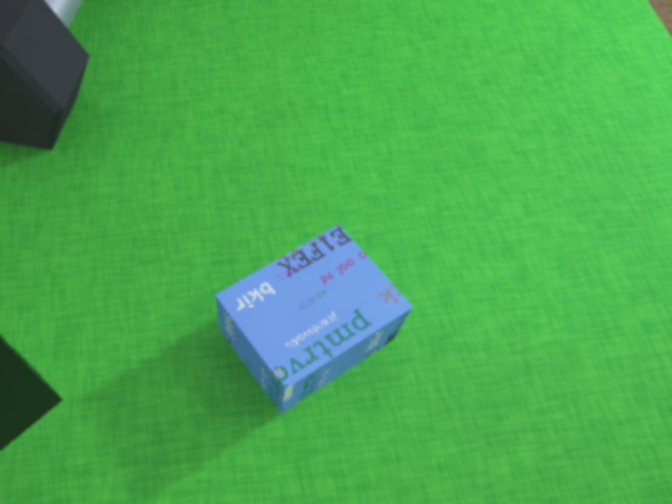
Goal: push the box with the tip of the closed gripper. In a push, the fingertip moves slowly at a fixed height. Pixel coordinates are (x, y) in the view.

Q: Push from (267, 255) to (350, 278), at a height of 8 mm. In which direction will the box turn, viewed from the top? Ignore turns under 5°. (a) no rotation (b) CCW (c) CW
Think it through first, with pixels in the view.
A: In the view, it goes mostly right.
The center of mass is at (309, 318). Projected to the push's height, it's at (308, 326).
The push's line passes above the center of mass.
Pushing right, above the center of mass, turns it clockwise.
Answer: c
